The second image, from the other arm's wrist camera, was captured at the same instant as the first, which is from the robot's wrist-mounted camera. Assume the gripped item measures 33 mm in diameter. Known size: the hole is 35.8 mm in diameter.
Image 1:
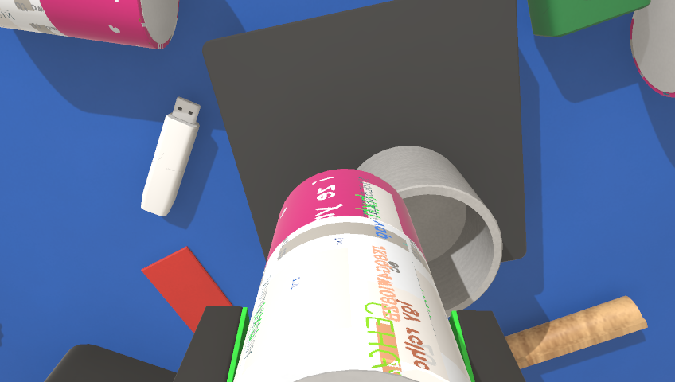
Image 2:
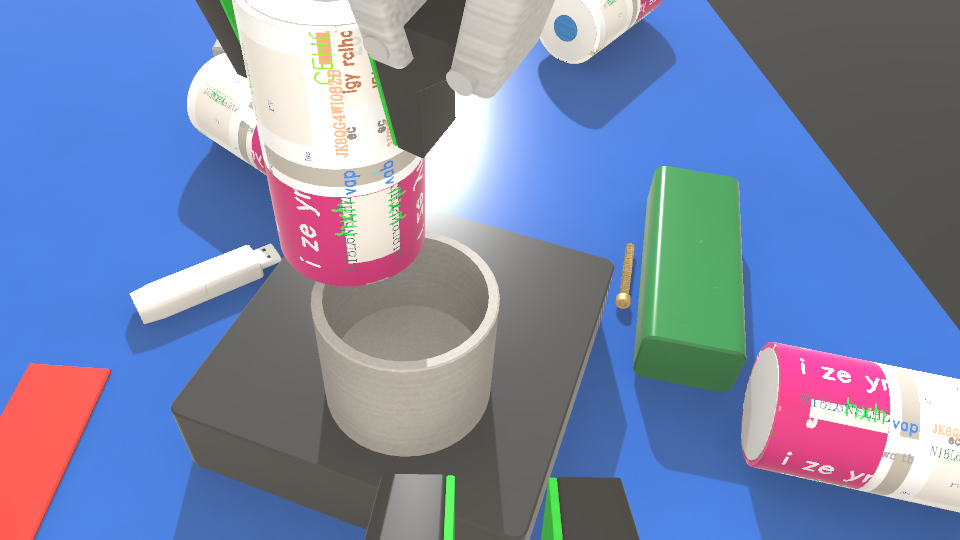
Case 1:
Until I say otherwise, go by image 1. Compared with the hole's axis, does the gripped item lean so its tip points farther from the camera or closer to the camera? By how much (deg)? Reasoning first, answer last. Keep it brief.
Tip at [344, 230]
30 mm back along its center line: [347, 305]
If it were straight, that would be at [347, 305]
The difference has a component of 0.0 px closer to the camera
At about 4.49 px/mm, that's 0.0 / 4.49 = 0.0 mm
Its tail end leans asin(0.0 / 30) = 0° that way
So: 0°
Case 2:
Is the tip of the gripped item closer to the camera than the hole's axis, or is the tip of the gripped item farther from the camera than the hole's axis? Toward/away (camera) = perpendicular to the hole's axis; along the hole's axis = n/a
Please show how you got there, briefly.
Image 1: tip at [344, 230], hole at [423, 258]
Image 2: tip at [353, 234], hole at [406, 294]
Let g be the gap along the axis, d the offset away from image 1's camera, and s the offset to the right in image 1
s ≈ -18.2 mm
In image 1 it looks -12.5 mm out along the axis: 0.54 g + 0.83 d + 0.12 s = -12.5
In image 2 it looks 14.2 mm out along the axis: 0.66 g - 0.69 d - 0.3 s = 14.2
Solving: g = 0.1 mm, d = -12.5 mm
So: closer
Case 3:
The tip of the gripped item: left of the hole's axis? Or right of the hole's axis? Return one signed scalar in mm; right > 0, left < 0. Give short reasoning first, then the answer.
Tip at [344, 230], hole at [423, 258]
Gap along the axis ≈ 0.2 mm
Pushed straight in, it lands at [344, 230]
Its miss has a component of 71.9 px left
Scale that way ≈ 3.96 px/mm
Offset = 71.9 / 3.96 = 18.2 mm
So: -18.2
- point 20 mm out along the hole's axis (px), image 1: [441, 307]
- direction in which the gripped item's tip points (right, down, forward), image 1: [0.00, -0.38, 0.93]
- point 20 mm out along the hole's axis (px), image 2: [404, 227]
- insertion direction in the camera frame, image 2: [-0.05, 0.68, 0.73]
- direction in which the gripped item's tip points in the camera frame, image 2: [-0.05, 0.68, 0.73]
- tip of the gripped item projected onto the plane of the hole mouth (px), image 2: [353, 235]
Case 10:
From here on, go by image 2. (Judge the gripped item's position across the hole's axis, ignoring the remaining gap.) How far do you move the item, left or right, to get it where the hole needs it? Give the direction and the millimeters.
10.7 mm right
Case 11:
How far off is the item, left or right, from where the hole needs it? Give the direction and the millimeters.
10.7 mm left
